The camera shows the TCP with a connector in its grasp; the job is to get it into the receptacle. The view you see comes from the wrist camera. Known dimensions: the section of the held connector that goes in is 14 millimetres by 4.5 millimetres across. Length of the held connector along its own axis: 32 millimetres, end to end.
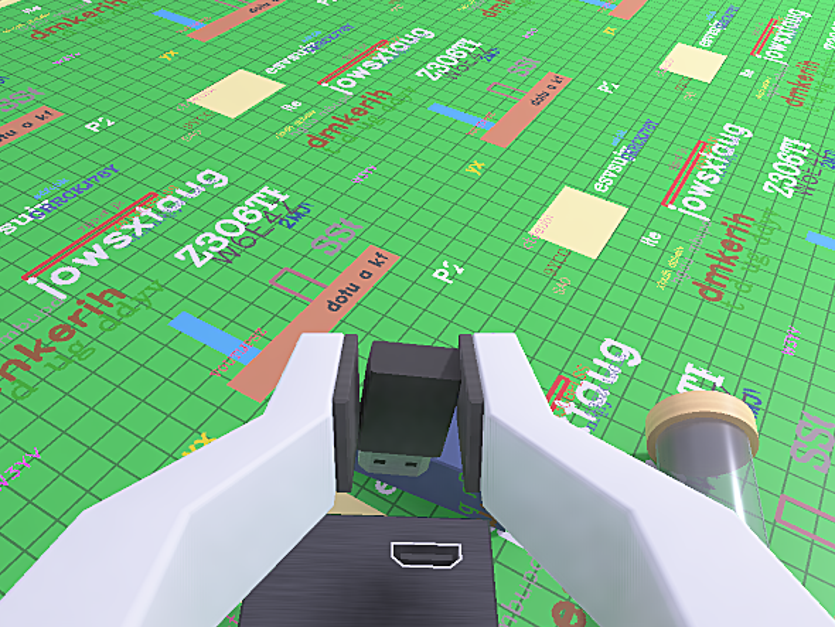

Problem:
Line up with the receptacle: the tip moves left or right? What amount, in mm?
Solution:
right, 9 mm
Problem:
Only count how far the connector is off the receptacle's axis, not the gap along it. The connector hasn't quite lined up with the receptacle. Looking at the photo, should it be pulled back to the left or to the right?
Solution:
It should be pulled back to the right.
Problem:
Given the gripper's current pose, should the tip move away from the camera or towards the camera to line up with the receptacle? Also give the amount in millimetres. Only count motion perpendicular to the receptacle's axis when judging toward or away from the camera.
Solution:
towards, 6 mm
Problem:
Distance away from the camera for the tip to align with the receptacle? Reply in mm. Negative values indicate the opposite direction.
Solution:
-6
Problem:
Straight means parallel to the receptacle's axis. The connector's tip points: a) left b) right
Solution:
a
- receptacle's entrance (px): (426, 555)
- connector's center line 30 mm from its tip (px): (415, 367)
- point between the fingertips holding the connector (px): (408, 375)
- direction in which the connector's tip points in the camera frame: [-0.14, 0.71, 0.69]
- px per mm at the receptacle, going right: 4.6
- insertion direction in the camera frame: [-0.06, 0.72, 0.69]
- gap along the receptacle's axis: 24 mm
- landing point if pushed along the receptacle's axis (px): (387, 526)
